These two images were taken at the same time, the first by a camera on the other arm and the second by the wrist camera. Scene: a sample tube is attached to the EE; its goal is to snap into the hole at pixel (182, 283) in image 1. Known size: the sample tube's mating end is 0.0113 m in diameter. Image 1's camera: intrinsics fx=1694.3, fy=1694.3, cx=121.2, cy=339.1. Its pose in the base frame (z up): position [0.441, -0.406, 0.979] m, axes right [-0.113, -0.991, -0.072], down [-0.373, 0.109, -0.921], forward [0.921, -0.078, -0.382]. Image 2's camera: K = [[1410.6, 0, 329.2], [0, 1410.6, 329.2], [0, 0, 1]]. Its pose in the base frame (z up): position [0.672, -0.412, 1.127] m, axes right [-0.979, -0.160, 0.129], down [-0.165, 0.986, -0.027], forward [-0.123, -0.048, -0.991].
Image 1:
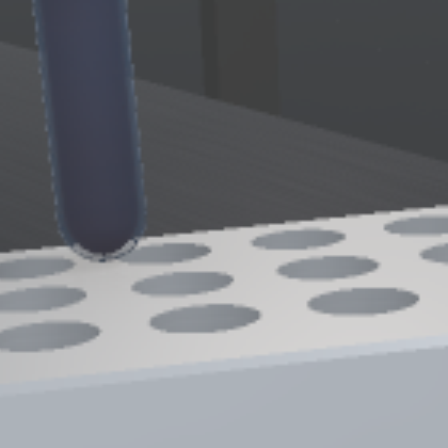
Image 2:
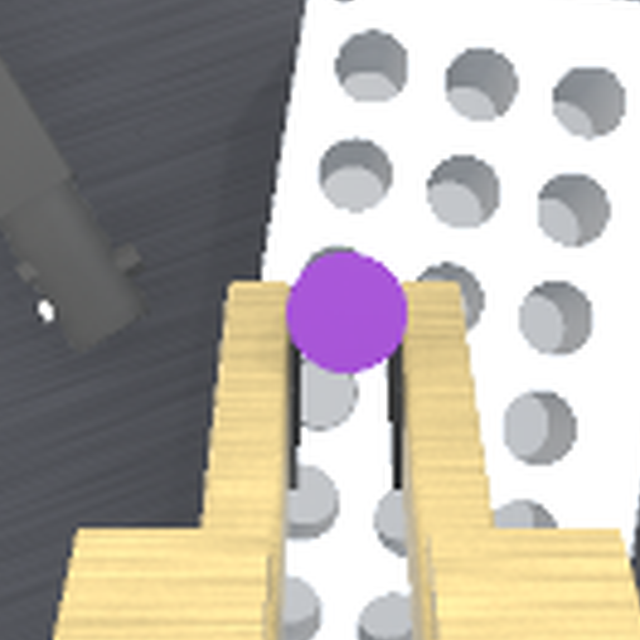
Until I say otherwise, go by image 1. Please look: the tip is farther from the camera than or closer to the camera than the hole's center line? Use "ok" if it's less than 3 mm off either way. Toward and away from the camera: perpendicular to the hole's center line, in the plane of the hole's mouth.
Farther
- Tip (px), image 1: (106, 259)
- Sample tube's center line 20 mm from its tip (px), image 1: (89, 102)
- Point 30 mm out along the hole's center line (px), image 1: (162, 27)
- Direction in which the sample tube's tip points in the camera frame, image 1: [0.10, 0.96, 0.27]
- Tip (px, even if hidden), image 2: (340, 331)
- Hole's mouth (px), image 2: (446, 300)
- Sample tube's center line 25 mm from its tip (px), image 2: (342, 326)
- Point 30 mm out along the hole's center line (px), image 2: (464, 285)
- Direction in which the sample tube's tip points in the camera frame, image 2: [0.00, 0.03, 1.00]
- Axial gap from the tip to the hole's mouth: 0.4 mm
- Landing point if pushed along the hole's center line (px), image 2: (340, 332)
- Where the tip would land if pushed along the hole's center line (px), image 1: (106, 262)
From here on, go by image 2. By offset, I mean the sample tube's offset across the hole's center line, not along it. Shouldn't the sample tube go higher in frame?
Yes
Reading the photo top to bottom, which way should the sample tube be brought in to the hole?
Toward the top
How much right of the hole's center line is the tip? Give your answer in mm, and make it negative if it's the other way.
-16.8
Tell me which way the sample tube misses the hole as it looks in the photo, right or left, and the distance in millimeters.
Left, 16.8 millimeters
